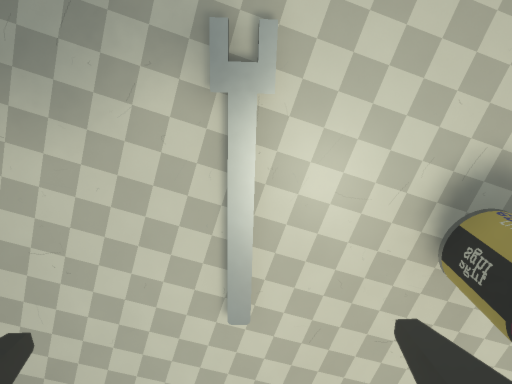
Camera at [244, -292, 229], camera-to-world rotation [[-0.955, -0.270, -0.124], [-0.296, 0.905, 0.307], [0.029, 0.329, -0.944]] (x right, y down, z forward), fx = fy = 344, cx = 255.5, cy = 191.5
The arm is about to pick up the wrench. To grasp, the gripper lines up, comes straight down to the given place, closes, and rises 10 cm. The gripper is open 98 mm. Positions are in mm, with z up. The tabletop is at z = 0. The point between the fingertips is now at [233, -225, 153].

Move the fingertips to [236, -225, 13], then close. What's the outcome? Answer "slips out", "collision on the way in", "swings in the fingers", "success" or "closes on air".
closes on air

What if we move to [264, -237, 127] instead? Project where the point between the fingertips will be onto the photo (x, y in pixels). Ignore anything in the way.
[138, 224]

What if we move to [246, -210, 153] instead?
[154, 363]
